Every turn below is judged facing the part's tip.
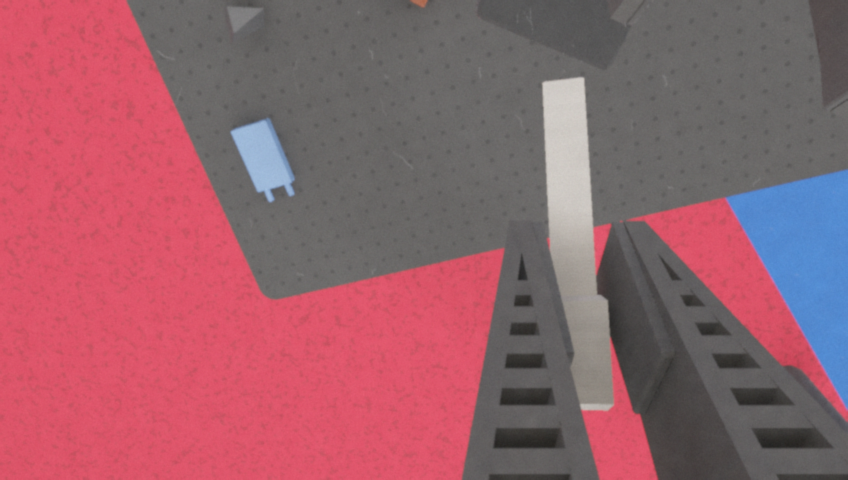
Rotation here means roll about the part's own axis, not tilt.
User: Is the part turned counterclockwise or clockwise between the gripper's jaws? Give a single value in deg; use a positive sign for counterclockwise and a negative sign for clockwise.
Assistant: -15
